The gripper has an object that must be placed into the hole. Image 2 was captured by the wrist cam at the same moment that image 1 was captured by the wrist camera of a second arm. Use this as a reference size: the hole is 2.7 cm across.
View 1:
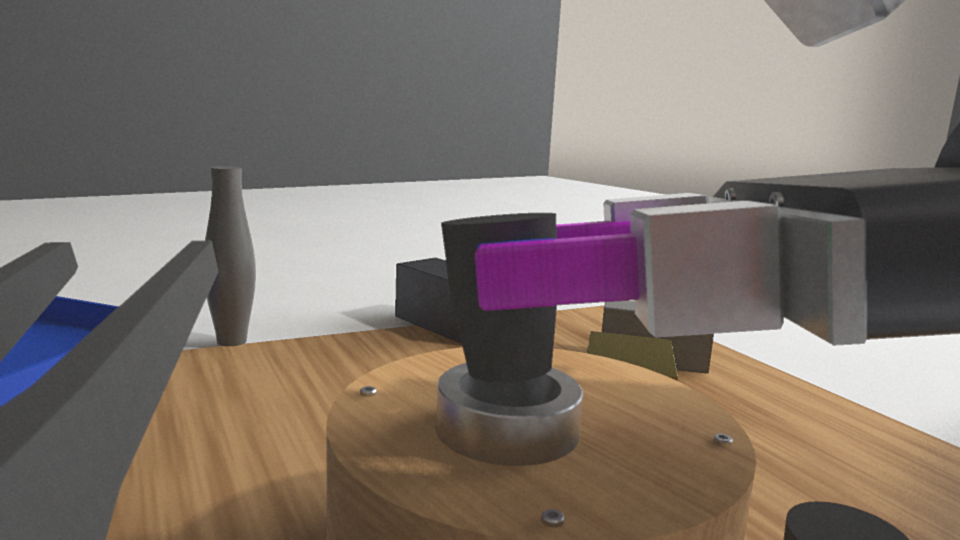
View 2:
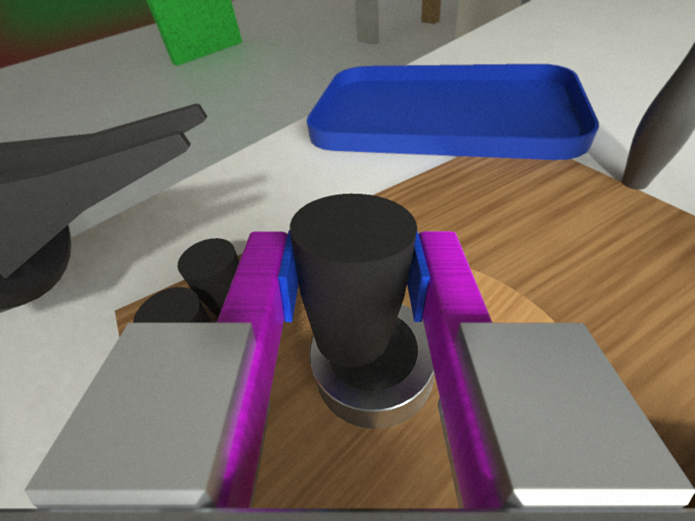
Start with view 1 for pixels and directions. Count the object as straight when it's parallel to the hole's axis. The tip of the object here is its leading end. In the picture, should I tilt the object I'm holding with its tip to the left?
Yes

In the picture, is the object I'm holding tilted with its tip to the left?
No

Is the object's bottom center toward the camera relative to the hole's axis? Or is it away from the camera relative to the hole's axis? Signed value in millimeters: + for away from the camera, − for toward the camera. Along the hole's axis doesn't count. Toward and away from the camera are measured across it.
-6

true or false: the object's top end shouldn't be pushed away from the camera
true
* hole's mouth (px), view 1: (510, 384)
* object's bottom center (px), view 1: (510, 369)
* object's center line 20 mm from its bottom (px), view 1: (504, 291)
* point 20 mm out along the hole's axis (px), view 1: (514, 311)
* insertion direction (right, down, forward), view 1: [-0.05, 0.97, 0.24]
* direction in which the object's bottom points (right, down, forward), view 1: [0.08, 0.99, 0.14]
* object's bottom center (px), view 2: (352, 335)
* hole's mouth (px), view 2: (372, 347)
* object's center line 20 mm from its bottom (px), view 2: (352, 284)
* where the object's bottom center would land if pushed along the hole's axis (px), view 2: (353, 347)
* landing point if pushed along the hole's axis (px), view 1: (508, 393)

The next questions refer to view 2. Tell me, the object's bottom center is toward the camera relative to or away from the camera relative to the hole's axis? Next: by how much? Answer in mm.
1 mm away

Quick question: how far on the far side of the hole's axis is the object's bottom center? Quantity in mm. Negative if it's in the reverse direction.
1
